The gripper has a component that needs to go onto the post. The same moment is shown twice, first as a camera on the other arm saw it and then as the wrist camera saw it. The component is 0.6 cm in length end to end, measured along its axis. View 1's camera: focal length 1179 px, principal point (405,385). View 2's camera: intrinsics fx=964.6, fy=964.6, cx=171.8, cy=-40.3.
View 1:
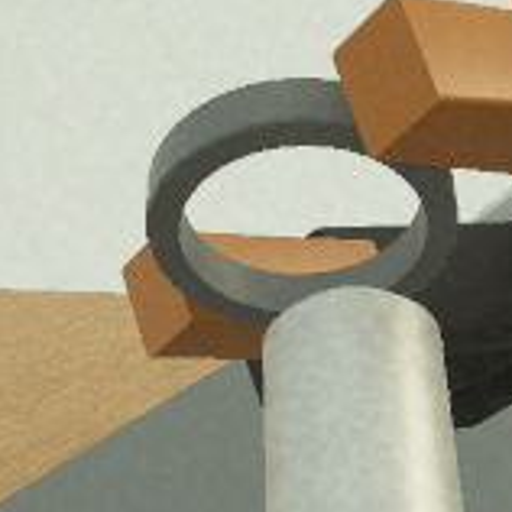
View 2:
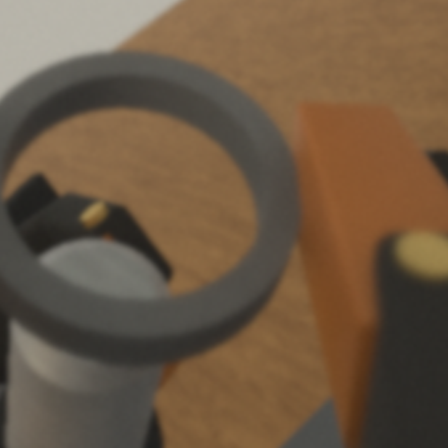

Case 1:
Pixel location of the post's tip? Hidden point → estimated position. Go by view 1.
(351,329)

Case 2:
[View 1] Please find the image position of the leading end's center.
(304,236)

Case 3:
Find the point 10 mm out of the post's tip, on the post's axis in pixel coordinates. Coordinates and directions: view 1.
(345,249)

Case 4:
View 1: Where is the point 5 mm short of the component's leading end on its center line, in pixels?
(302,200)

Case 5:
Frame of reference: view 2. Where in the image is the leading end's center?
(130,209)

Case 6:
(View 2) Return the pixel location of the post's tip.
(95,301)

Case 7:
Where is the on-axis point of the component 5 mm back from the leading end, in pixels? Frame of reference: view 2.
(135,178)

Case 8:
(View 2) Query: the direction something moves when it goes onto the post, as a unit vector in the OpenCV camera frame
[-0.13, 0.74, 0.66]

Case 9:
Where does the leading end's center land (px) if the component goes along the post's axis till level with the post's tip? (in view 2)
(119,274)

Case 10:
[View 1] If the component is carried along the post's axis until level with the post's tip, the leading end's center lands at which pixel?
(309,330)

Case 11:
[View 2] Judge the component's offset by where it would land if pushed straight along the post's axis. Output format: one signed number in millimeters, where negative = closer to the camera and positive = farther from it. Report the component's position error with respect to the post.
3.5

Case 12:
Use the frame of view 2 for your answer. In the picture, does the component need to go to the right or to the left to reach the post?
It needs to go to the left.
